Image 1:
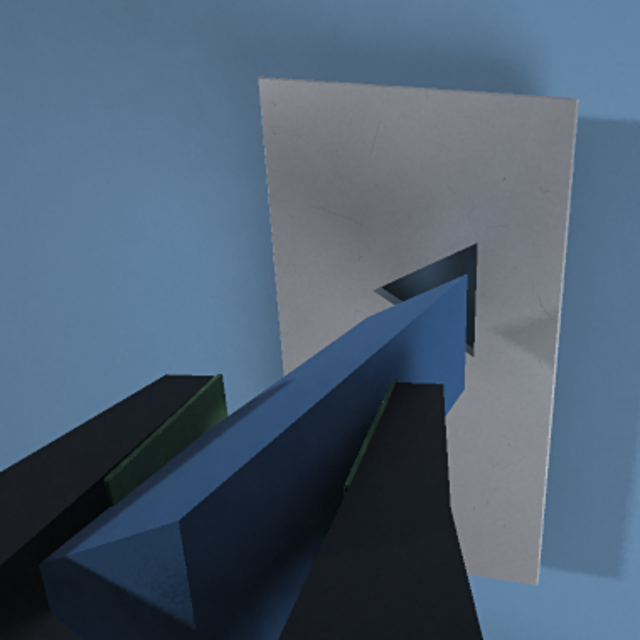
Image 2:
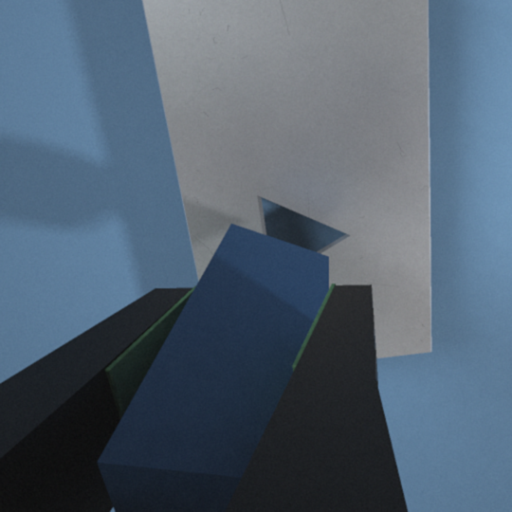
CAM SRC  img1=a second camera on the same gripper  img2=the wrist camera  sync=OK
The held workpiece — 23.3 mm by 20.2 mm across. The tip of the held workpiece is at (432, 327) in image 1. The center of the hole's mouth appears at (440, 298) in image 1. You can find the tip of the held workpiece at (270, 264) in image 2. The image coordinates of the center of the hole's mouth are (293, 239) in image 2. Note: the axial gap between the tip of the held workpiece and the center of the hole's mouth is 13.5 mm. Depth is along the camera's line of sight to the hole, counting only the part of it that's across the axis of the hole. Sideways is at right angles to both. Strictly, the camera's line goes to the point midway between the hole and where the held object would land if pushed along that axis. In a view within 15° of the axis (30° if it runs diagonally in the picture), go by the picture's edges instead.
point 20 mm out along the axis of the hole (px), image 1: (405, 342)
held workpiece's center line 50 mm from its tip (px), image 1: (200, 550)
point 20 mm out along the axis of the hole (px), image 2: (275, 278)
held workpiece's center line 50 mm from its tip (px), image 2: (216, 464)
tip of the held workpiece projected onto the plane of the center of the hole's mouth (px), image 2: (283, 239)
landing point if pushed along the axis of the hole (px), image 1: (452, 299)
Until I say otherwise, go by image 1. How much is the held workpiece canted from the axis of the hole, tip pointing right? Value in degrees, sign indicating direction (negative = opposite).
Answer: 7
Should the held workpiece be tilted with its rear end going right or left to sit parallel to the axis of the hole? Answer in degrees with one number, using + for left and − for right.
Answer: -7
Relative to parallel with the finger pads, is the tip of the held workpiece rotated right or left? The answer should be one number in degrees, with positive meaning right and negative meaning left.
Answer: 15
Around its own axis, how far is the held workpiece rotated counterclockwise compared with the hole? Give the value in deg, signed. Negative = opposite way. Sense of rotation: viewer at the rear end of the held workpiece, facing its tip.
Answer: 0
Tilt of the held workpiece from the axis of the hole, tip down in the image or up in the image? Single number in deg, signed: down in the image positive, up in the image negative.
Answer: 1
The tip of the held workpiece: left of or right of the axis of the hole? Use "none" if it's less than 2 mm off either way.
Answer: right
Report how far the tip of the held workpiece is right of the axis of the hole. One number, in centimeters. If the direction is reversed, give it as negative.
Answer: 0.26
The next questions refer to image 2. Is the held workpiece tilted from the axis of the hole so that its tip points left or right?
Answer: left
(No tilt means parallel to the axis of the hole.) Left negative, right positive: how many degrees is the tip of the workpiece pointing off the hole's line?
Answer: -6°
